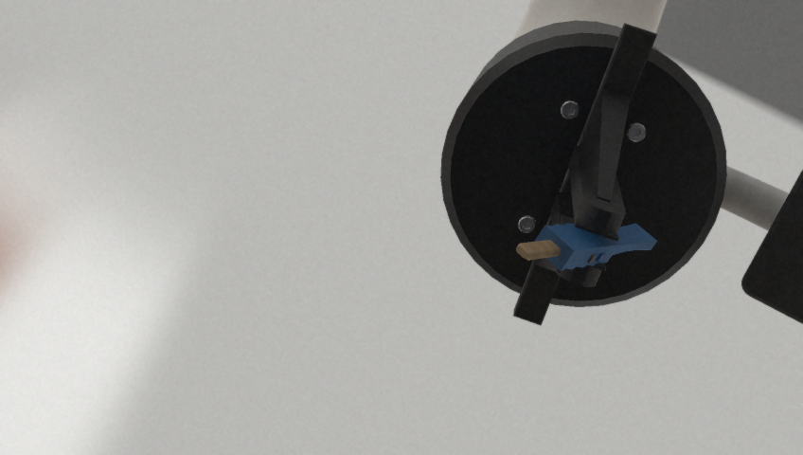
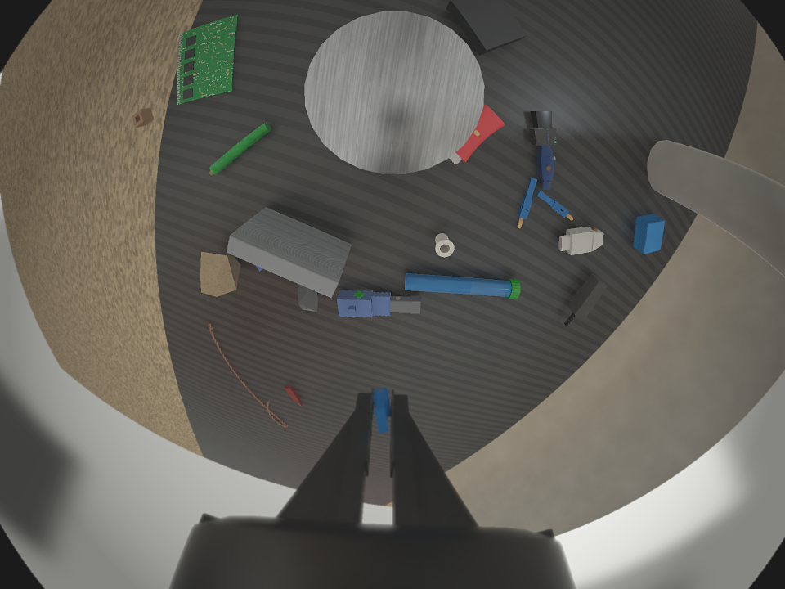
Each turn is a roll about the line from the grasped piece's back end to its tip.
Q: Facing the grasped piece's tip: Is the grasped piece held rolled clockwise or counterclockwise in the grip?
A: clockwise
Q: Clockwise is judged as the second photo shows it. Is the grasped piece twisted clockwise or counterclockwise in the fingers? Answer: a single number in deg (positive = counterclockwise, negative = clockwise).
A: 13
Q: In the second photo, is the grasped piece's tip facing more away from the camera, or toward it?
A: away
